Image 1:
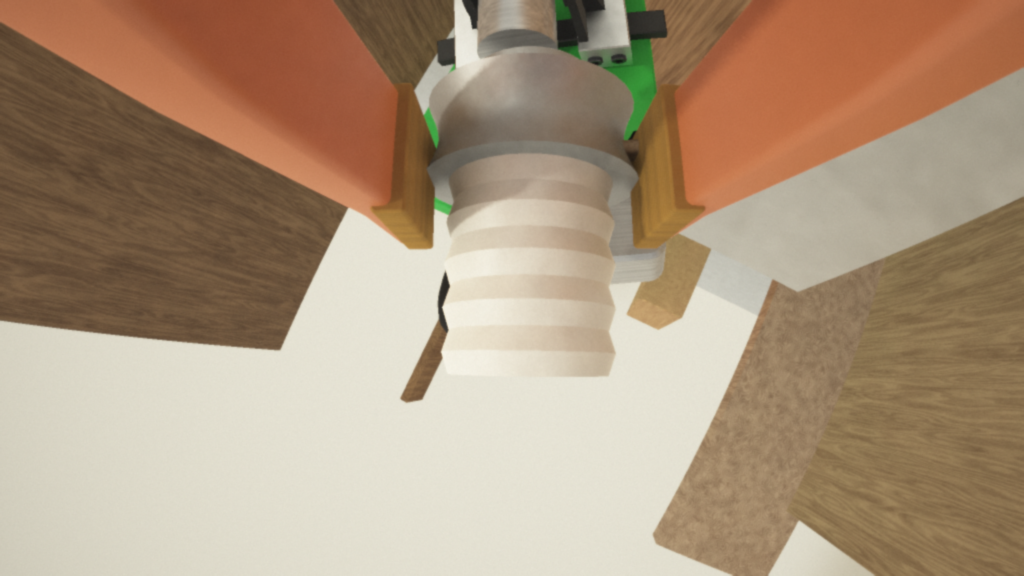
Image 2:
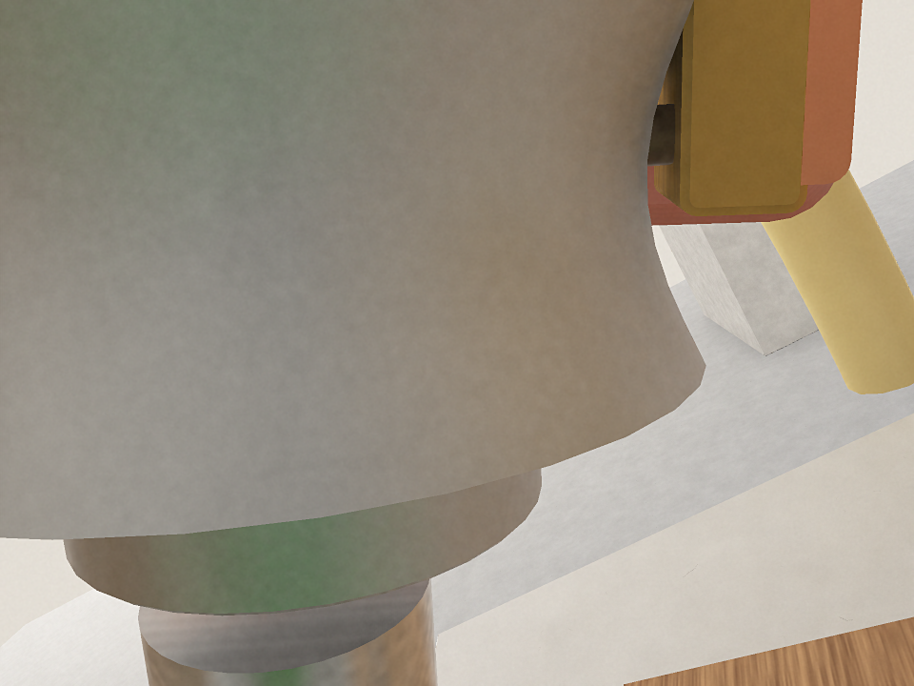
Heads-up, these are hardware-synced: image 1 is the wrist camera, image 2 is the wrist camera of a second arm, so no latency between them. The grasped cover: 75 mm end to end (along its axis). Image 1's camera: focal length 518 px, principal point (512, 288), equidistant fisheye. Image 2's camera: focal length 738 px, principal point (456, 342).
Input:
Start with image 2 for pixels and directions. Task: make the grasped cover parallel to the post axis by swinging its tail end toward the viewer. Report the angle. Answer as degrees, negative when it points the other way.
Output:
2
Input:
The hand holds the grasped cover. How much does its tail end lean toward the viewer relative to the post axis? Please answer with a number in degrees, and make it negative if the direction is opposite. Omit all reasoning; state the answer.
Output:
-2
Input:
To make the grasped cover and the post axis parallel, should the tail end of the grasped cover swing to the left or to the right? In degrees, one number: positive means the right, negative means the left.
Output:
0
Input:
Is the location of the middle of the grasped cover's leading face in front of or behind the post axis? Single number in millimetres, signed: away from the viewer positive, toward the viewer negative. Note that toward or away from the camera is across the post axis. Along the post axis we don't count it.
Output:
-3.0
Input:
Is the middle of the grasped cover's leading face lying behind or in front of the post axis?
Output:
In front
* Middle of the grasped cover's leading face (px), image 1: (531, 79)
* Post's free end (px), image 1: (517, 51)
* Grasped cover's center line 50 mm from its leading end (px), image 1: (529, 265)
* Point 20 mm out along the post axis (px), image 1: (518, 117)
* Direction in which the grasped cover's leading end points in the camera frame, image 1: [0.02, -0.99, 0.16]
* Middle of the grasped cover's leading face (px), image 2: (316, 492)
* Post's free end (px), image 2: (289, 580)
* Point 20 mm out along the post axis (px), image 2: (261, 322)
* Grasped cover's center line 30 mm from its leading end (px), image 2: (267, 43)
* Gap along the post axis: 8.1 mm
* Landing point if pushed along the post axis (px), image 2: (326, 594)
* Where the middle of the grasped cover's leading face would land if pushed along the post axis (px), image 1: (530, 54)
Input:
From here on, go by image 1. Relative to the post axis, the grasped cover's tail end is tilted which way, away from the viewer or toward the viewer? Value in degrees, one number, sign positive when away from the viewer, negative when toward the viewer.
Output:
-2
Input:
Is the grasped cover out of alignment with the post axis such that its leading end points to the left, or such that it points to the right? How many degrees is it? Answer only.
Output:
Right, 1°
